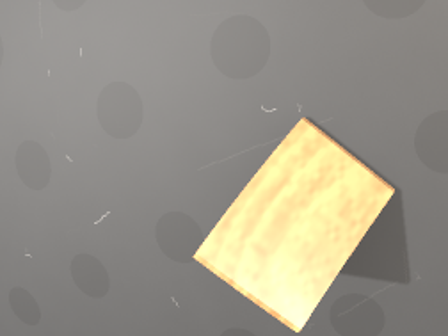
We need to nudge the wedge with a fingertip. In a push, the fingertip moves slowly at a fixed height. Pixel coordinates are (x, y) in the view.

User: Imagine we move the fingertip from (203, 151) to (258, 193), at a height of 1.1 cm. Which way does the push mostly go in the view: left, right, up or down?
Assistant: right

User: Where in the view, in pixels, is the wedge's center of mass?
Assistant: (293, 226)

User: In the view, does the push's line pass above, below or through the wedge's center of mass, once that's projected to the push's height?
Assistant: Through it

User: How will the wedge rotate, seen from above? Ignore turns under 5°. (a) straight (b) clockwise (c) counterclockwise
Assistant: a
